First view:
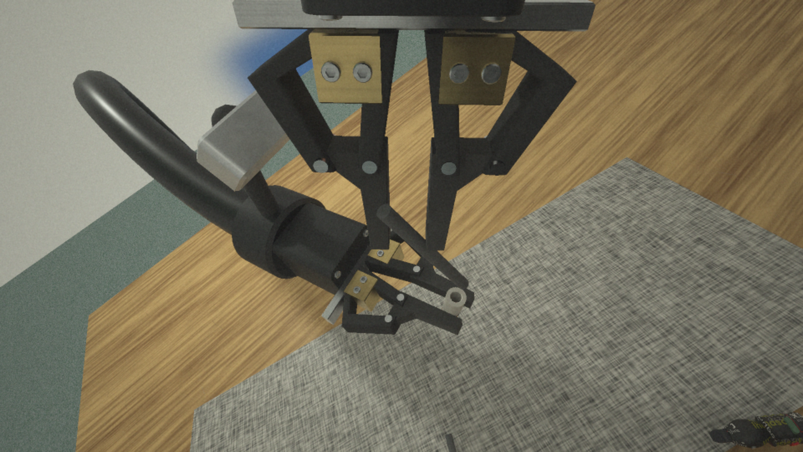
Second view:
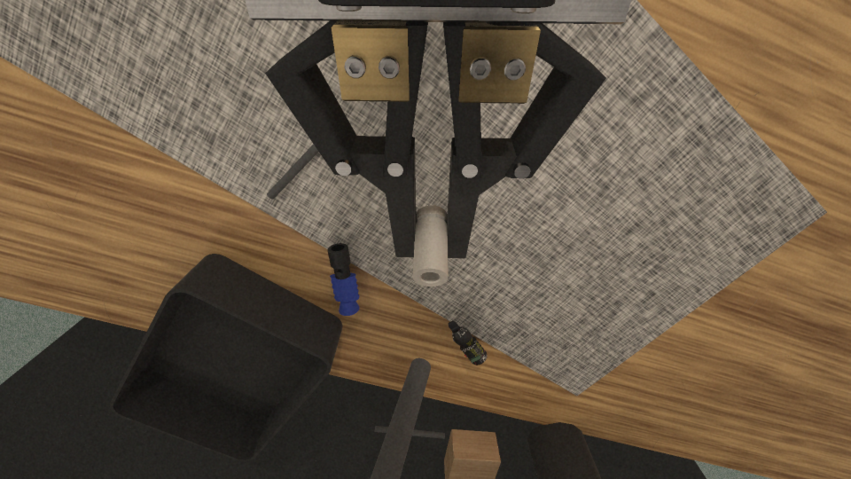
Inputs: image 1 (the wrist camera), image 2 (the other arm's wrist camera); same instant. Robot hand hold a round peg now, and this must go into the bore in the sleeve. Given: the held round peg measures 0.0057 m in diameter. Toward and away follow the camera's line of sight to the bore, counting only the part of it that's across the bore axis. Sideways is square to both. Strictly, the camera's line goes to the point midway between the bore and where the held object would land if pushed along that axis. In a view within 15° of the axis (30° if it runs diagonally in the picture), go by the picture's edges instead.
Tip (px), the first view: [463, 283]
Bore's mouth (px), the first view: [456, 297]
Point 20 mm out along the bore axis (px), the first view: [461, 285]
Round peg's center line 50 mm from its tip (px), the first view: [415, 239]
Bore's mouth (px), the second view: [430, 277]
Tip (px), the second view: [421, 366]
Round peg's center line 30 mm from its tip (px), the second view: [388, 469]
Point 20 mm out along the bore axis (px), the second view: [429, 337]
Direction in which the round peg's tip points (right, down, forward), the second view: [0.22, -0.42, 0.88]
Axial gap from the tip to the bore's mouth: 28.2 mm
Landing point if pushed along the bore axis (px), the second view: [423, 279]
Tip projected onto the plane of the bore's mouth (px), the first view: [456, 300]
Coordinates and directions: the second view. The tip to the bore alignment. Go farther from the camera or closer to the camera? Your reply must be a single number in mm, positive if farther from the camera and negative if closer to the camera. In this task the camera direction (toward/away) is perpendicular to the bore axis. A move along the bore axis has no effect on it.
-1.0
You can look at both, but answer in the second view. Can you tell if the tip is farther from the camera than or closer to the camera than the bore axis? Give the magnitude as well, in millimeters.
Farther, 1.0 mm
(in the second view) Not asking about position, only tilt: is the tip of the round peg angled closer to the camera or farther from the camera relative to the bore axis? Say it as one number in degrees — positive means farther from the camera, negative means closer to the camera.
+28
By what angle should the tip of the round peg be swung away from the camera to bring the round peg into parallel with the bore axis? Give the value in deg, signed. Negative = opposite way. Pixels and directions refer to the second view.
-28
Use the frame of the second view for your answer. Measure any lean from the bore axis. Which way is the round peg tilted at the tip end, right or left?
Right
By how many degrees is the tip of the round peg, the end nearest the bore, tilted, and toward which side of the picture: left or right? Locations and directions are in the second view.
12° to the right
